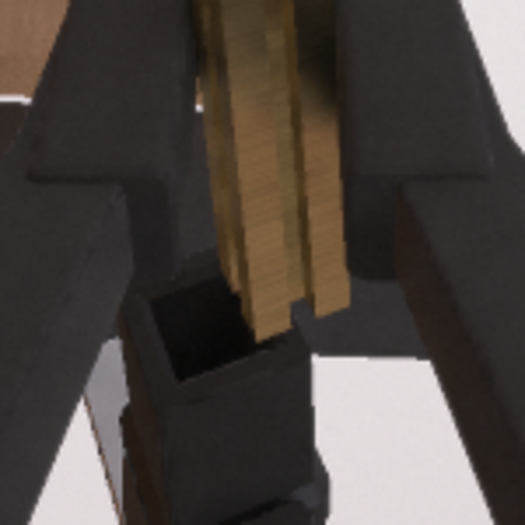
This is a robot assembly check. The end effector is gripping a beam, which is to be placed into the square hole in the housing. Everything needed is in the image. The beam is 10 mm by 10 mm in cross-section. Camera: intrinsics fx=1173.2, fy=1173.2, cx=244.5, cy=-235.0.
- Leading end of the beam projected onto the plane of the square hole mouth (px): [287, 343]

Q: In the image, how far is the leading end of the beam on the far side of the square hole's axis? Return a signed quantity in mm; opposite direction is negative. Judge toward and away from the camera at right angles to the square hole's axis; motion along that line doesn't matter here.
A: -4.1

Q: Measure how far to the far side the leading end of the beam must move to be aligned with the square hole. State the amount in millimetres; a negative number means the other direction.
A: 4.1
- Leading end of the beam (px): [283, 285]
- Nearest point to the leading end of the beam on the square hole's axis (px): [203, 258]

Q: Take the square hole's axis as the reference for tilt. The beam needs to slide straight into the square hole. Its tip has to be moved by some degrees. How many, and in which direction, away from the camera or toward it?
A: 2.8 degrees, away from the camera.

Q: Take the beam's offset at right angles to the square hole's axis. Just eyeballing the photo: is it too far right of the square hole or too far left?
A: It's too far right.

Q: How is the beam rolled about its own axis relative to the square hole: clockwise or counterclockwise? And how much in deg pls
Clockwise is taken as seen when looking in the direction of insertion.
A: Clockwise, 0.1°
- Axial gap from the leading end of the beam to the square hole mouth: 8.8 mm
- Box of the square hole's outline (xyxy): [146, 261, 273, 376]
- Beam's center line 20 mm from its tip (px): [270, 130]

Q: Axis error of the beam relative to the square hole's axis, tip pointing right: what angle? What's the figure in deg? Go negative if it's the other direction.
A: 1.2

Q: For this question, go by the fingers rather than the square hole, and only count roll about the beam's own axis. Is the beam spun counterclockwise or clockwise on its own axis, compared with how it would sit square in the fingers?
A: Counterclockwise
